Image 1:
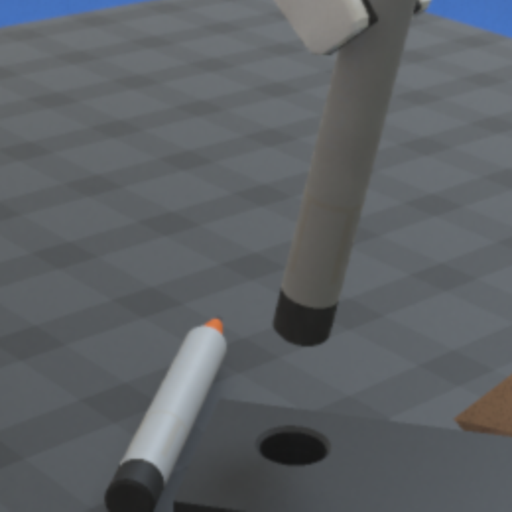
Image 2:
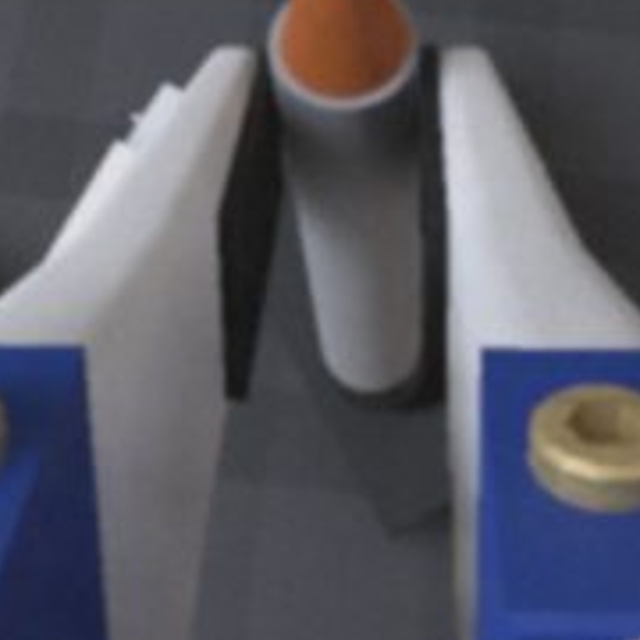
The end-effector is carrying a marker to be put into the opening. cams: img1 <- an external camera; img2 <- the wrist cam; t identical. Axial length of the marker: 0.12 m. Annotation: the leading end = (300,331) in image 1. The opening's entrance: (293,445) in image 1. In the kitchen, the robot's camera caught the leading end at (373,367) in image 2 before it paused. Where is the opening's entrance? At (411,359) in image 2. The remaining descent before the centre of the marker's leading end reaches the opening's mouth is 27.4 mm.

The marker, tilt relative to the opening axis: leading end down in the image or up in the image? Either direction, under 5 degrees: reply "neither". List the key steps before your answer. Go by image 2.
Leading end at (373,367)
50 mm back along its center line: (362,239)
If it were straight, that would be at (365,319)
The difference has a component of 81.3 px up in the image
At about 8.22 px/mm, that's 81.3 / 8.22 = 9.9 mm
Its top leans asin(9.9 / 50) = 11° that way, so its leading end points down in the image
So: down
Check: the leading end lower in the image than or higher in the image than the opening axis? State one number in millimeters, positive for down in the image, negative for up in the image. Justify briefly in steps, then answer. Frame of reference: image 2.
Leading end at (373,367), opening at (411,359)
Gap along the axis ≈ 27.4 mm
Pushed straight in, it lands at (377,385)
Its miss has a component of 26.2 px down in the image
Scale that way ≈ 6.0 px/mm
Offset = 26.2 / 6.0 = 4.4 mm
So: 4.4
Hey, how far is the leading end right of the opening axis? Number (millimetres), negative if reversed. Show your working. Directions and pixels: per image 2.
Leading end at (373,367), opening at (411,359)
Gap along the axis ≈ 27.4 mm
Pushed straight in, it lands at (377,385)
Its miss has a component of 34.7 px left
Scale that way ≈ 5.78 px/mm
Offset = 34.7 / 5.78 = 6.0 mm
So: -6.0
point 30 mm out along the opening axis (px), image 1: (299,335)
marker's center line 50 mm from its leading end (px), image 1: (344,156)
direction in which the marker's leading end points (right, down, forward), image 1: [-0.20, 0.90, 0.39]
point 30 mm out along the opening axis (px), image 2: (412,336)
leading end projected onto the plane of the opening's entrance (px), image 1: (295,429)
